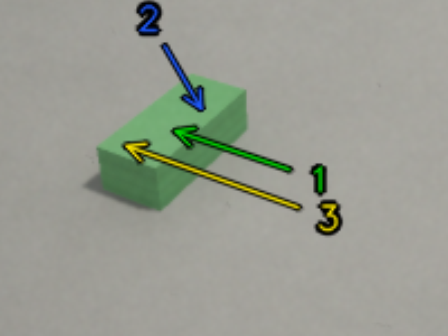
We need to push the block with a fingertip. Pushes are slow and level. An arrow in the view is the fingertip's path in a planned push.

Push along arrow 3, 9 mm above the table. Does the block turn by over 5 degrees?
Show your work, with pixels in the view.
The push goes from (298, 207) to (126, 146).
In the view, it goes mostly left.
The center of mass is at (177, 137).
The push's line passes below the center of mass.
Pushing left, below the center of mass, turns it clockwise.
Answer: Yes
